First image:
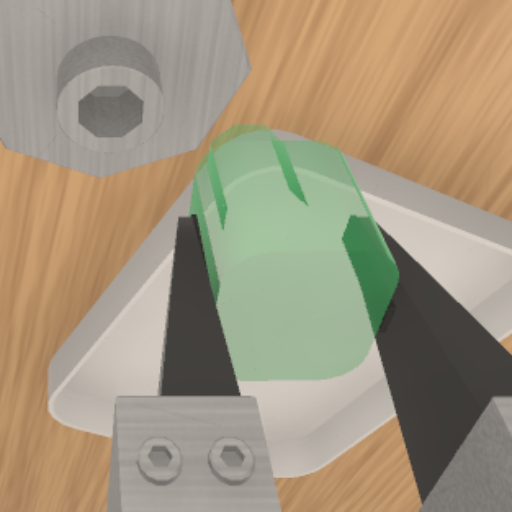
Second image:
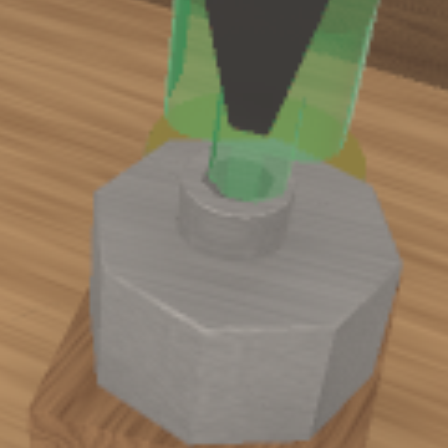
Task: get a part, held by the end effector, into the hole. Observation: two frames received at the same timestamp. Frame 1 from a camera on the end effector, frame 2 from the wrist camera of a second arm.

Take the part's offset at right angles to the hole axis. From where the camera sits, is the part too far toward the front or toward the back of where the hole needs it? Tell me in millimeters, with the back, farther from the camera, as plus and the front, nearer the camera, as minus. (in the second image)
-27 mm

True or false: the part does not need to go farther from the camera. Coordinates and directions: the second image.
False

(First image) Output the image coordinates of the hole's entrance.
(110, 112)

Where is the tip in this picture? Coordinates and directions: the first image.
(243, 152)

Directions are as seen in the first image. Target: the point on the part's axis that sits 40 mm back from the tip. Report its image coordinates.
(293, 308)

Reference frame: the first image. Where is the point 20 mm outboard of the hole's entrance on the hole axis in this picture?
(114, 168)

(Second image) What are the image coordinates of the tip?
(248, 177)

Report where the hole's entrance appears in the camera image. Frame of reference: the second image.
(238, 179)

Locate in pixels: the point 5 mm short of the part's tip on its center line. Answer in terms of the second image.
(252, 157)

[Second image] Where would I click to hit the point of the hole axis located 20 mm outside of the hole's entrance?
(249, 104)

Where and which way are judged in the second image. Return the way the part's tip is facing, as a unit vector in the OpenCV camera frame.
[-0.05, 0.71, 0.70]

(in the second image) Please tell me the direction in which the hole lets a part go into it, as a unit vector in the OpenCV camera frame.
[-0.04, 0.72, 0.69]

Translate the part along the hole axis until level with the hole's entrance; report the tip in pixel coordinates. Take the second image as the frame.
(236, 259)

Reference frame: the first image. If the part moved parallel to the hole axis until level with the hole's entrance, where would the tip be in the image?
(226, 92)

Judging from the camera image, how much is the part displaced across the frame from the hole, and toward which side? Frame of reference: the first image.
27 mm toward the right

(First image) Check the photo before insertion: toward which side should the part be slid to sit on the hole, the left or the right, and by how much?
The left, 27 mm
